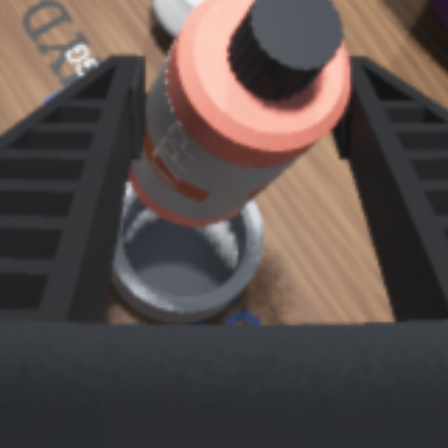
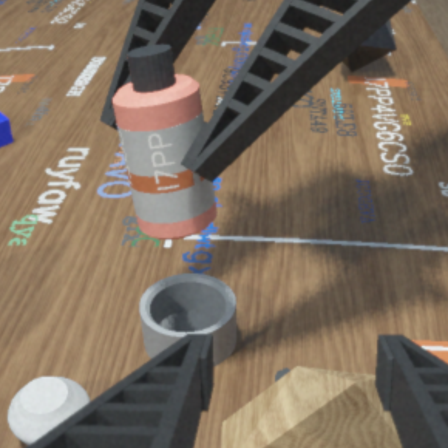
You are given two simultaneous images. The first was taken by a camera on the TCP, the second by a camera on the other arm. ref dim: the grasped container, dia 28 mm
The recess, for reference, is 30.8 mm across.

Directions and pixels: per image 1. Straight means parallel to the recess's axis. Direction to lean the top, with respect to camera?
Toward the camera.

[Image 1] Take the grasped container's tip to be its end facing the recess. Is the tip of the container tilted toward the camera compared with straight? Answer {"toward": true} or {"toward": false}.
{"toward": true}

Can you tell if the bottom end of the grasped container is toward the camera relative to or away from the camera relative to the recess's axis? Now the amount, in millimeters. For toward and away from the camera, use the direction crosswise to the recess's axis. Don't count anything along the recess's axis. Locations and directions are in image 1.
3.5 mm away

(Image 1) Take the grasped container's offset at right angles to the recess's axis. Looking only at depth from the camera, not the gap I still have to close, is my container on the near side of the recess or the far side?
It's on the far side.

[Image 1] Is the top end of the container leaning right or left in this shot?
Right.

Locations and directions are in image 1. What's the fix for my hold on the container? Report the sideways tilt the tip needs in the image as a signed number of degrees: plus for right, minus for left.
8°
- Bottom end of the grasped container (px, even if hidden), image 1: [190, 161]
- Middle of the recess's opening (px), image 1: [185, 234]
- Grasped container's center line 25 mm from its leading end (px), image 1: [224, 117]
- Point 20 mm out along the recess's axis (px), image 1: [193, 212]
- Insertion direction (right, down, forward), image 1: [-0.13, 0.39, 0.91]
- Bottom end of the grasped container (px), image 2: [178, 222]
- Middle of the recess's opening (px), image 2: [187, 303]
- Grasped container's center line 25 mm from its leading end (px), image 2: [167, 157]
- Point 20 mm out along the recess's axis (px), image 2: [184, 263]
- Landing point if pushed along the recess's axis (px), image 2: [185, 312]
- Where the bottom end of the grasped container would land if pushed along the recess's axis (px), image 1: [173, 215]

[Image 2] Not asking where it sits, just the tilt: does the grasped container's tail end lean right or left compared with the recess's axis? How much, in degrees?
6 degrees left

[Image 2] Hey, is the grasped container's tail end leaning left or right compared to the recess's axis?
Left

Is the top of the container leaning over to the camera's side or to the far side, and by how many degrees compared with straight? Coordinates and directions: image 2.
To the far side, 6 degrees.

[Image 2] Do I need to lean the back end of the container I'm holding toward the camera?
Yes.
